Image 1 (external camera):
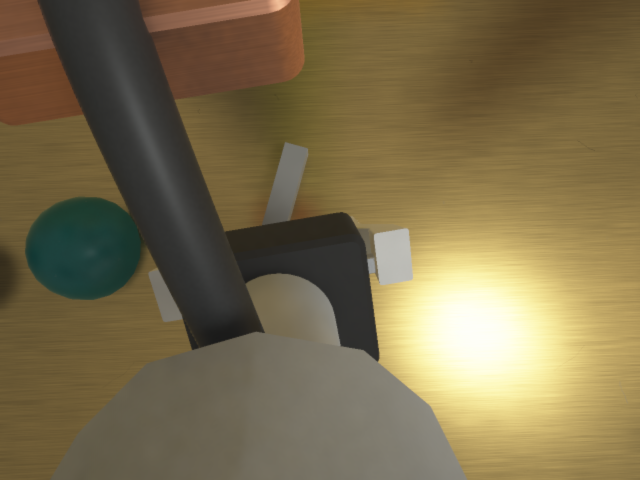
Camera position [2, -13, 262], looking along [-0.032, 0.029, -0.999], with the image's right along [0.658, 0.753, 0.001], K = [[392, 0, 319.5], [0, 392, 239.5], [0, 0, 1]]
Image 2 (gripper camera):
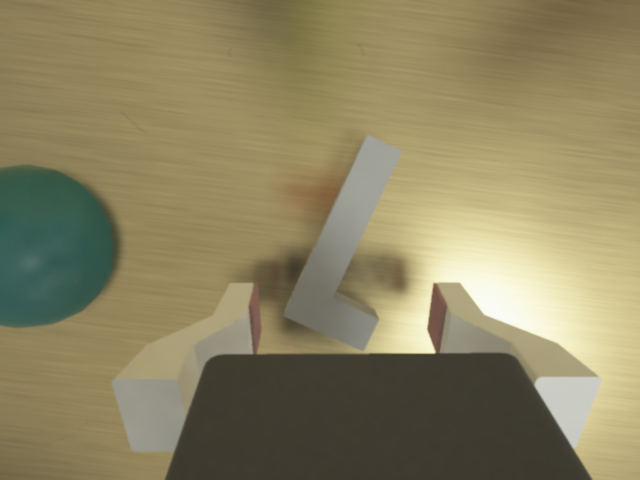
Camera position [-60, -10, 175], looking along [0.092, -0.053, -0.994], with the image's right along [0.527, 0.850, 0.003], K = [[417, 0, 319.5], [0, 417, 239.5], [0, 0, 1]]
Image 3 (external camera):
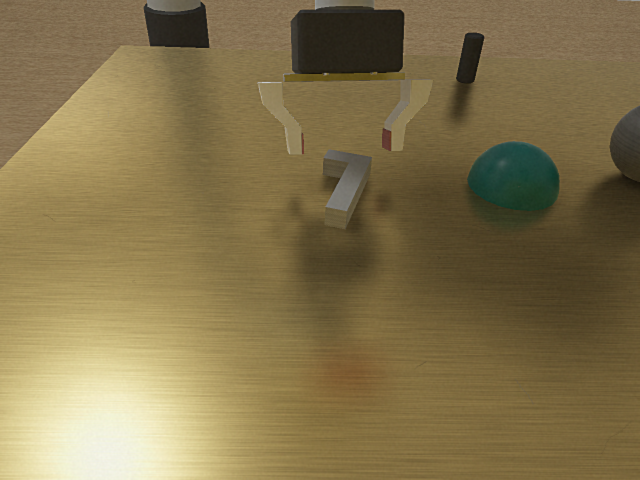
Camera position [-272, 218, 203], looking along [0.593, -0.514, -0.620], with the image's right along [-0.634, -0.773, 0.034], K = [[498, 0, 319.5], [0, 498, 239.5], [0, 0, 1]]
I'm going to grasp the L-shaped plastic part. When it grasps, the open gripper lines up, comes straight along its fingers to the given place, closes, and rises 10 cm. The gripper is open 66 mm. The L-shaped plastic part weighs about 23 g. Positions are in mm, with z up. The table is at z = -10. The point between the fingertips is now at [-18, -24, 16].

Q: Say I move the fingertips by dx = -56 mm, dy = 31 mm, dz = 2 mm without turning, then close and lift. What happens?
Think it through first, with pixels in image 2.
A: Open fingertips: [248, 138] and [428, 137]
Their height above the table: 29 mm
Way in: clear.
Between the pads: nothing. They close 10 mm short of it.
Answer: The fingers miss it, and close on air.

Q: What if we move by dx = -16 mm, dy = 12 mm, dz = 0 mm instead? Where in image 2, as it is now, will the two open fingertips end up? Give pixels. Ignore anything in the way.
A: [263, 256] and [435, 256]
